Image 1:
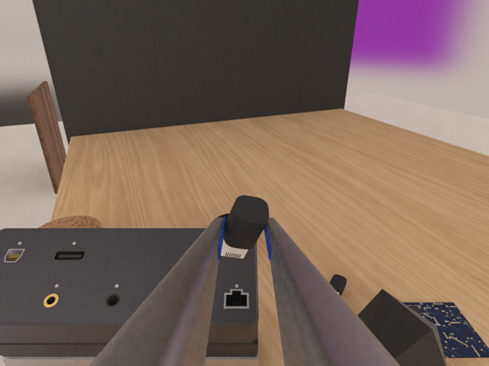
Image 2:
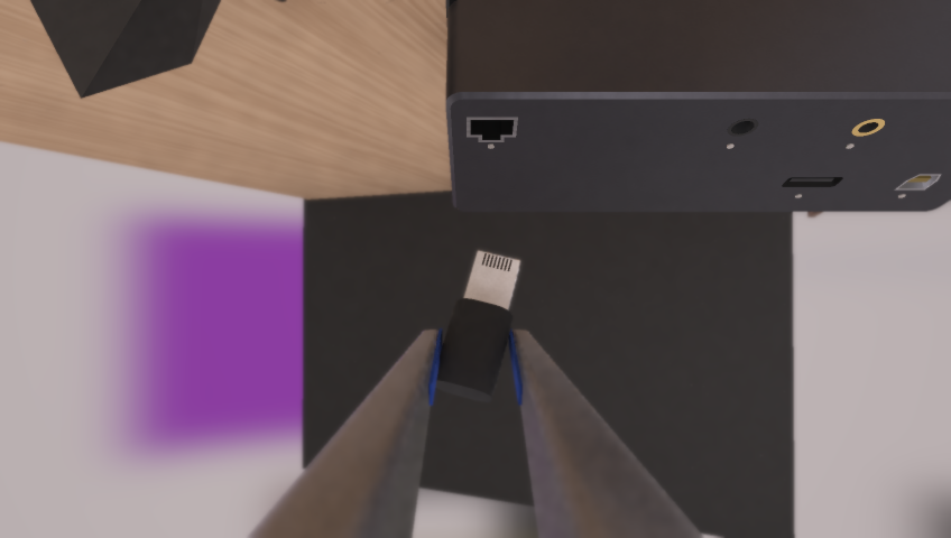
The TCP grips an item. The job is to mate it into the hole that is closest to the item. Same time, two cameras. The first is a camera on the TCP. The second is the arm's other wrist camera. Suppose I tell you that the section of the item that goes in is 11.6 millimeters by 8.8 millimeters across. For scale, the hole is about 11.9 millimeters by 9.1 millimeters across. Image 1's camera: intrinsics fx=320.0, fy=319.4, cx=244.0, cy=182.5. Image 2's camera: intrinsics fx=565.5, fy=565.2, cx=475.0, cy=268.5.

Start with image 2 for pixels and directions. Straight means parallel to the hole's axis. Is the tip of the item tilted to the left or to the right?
The tip is tilted to the right.

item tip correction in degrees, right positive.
-15

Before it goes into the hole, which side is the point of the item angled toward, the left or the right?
It's angled toward the right.

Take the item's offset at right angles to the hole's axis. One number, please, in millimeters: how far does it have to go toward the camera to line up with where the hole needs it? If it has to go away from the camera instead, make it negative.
+11 mm

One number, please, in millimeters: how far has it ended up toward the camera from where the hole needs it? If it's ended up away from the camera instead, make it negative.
-11 mm

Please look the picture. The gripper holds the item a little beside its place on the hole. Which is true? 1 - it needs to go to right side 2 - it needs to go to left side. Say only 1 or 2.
2

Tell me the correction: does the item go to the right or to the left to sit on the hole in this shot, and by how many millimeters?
To the left, 1 millimeter

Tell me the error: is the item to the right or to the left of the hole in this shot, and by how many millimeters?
To the right, 1 millimeter
